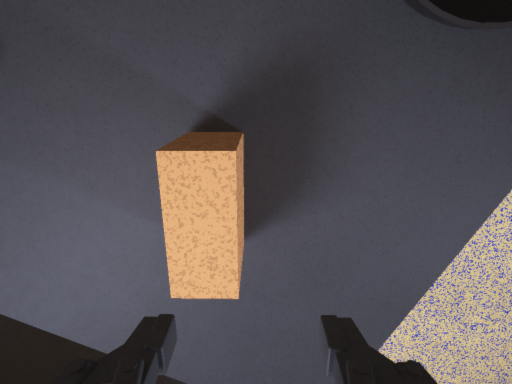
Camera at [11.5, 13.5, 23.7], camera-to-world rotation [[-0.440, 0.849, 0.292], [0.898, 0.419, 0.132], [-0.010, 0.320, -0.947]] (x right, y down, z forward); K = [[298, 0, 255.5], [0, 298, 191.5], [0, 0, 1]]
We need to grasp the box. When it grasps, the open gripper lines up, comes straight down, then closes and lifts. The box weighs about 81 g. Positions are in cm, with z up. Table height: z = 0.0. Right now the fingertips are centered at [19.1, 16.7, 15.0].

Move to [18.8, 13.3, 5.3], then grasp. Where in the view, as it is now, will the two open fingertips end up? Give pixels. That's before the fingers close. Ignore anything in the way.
[167, 194] and [246, 195]

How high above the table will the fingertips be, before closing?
5.3 cm

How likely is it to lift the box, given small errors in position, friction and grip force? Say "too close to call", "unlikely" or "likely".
likely
